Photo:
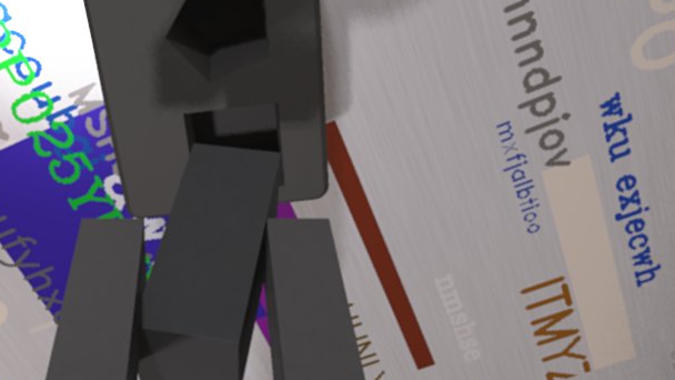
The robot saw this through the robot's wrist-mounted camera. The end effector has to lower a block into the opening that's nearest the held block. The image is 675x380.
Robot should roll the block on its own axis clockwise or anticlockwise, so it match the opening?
anticlockwise
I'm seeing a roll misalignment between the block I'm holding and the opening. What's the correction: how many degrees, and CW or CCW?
7° CCW
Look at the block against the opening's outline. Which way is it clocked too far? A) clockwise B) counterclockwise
A
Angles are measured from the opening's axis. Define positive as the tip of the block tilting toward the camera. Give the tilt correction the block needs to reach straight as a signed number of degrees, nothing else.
-11
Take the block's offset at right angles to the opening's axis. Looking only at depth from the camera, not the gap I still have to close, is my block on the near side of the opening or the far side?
It's on the near side.
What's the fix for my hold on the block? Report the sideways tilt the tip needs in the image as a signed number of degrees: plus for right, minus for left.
-12°
